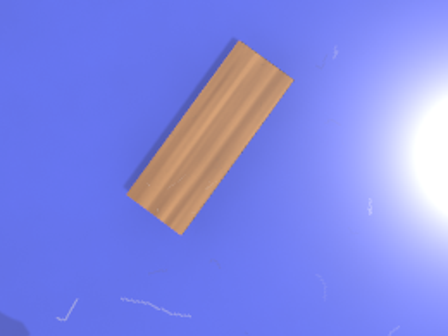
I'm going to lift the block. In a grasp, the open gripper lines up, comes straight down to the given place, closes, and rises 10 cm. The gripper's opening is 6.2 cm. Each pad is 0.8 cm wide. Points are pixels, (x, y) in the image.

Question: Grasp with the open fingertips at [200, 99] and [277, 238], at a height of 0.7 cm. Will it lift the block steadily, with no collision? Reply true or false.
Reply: false
